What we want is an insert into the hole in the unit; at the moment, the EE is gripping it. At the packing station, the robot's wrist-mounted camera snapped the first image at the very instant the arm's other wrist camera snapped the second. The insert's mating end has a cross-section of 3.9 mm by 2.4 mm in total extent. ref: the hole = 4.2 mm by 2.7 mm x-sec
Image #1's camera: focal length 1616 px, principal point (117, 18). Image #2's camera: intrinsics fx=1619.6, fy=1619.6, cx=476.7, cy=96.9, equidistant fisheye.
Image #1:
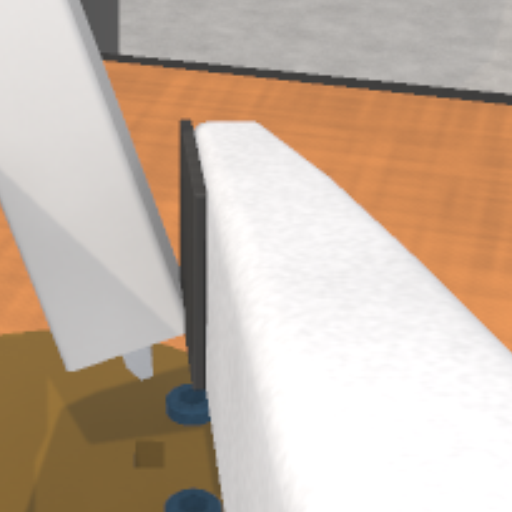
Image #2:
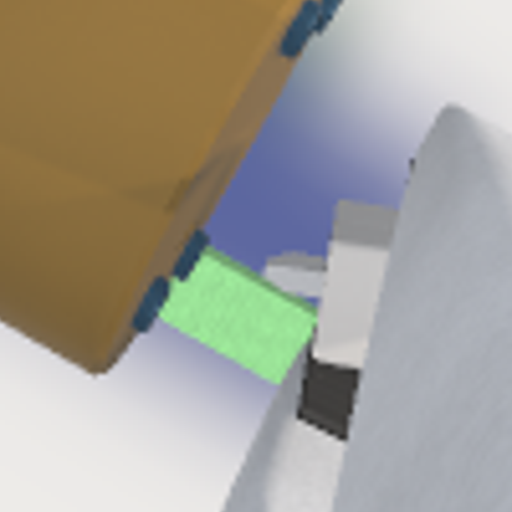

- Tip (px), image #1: (146, 374)
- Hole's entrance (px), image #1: (149, 454)
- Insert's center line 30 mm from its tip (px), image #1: (34, 84)
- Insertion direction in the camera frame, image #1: [0.01, 0.93, 0.36]
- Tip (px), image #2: (265, 267)
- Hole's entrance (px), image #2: (187, 234)
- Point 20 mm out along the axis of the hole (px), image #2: (382, 343)
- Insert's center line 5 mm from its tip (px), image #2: (319, 277)
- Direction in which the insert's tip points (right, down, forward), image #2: [-0.98, -0.17, -0.08]
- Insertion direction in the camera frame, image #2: [-0.87, -0.49, -0.05]
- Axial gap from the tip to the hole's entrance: 8 mm
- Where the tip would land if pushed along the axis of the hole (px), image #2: (193, 226)
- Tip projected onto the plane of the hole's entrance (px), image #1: (147, 441)
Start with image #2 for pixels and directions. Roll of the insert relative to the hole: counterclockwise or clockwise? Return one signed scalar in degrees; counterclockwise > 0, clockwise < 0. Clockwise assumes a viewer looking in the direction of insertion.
4
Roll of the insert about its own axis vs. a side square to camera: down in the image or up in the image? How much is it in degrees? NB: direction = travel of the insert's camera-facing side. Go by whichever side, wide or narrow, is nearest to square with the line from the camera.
Unclear from this view: probably between 12 deg up and 44 deg down. I'd look again from closer, or from another side.
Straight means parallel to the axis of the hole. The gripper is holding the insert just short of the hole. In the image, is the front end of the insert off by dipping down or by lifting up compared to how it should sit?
down
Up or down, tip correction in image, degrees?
Up 20°
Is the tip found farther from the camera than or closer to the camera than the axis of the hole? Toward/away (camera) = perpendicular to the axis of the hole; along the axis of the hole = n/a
Farther
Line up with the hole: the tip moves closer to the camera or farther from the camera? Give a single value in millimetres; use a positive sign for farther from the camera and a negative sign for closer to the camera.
-2
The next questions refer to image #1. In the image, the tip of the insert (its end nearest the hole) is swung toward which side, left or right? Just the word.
right
